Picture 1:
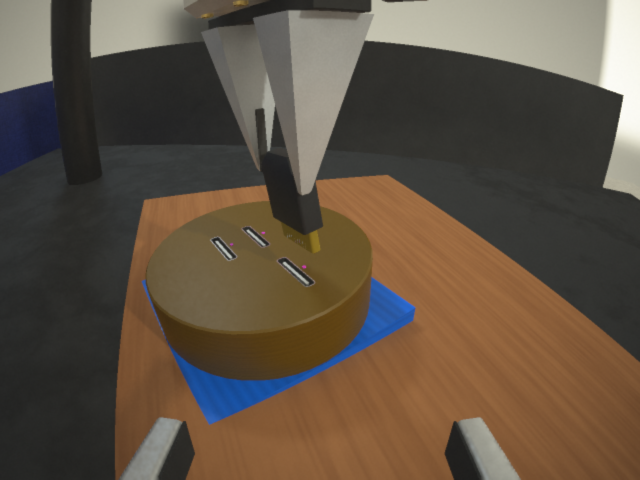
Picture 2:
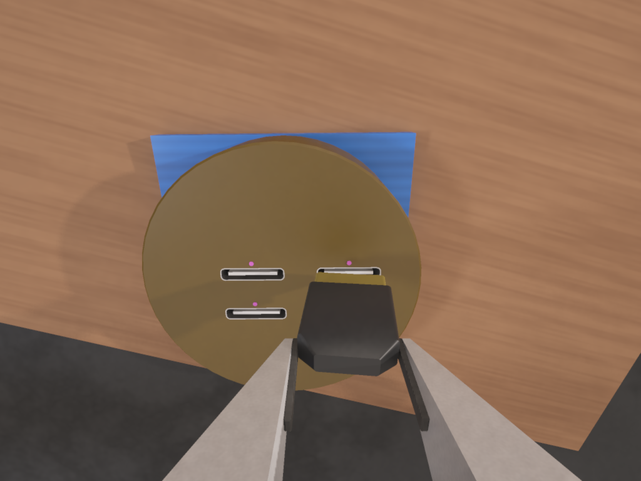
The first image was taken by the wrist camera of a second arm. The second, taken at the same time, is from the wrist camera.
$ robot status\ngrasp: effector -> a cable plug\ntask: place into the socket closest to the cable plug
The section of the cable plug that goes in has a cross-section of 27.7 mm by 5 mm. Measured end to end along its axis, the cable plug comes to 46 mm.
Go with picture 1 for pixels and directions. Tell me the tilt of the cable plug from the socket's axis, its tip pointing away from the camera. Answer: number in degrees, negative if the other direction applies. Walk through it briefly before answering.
Tip at [301, 242]
30 mm back along its center line: [289, 184]
If it were straight, that would be at [297, 185]
The difference has a component of 1.1 px further from the camera
At about 0.85 px/mm, that's 1.1 / 0.85 = 1.3 mm
Its rear end leans asin(1.3 / 30) = 2° that way, so its tip points nearer to the camera
So: -2
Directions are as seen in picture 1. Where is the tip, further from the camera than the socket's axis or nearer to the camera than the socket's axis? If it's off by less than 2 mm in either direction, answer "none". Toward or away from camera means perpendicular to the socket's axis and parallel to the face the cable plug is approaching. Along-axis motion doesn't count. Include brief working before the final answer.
Picture 1: tip at [301, 242], socket at [295, 271]
Picture 2: tip at [350, 278], socket at [348, 273]
Let g be the gap along the axis, d the offset away from picture 1's camera, and s the offset to the right in picture 1
s ≈ 4.1 mm
In picture 1 it looks 13.7 mm out along the axis: 0.81 g + 0.59 d - 0.01 s = 13.7
In picture 2 it looks 2.1 mm out along the axis: 0.46 g - 0.58 d - 0.67 s = 2.1
Solving: g = 14.6 mm, d = 3.2 mm
So: further
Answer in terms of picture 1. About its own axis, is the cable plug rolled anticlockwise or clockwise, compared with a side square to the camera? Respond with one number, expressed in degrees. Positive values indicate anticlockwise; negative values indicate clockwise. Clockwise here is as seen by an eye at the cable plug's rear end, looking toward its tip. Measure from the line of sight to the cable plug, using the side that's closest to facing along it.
+27
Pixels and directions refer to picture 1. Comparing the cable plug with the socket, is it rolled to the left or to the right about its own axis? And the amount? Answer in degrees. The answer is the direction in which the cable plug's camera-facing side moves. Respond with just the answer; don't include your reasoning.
left, 1°
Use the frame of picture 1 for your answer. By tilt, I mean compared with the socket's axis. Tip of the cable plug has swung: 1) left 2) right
2
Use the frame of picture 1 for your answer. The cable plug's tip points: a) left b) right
b
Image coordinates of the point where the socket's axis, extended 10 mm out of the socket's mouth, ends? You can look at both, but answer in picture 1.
[293, 254]
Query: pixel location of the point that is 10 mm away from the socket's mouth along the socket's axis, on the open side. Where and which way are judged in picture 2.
[350, 284]
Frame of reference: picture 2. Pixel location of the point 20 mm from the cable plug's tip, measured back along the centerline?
[348, 309]
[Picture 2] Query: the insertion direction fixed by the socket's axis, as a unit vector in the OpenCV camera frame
[0.00, -0.36, 0.93]
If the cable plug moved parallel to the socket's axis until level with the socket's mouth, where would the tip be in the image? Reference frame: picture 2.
[347, 263]
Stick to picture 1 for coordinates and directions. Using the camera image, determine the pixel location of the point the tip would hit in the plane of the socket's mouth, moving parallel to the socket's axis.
[302, 266]
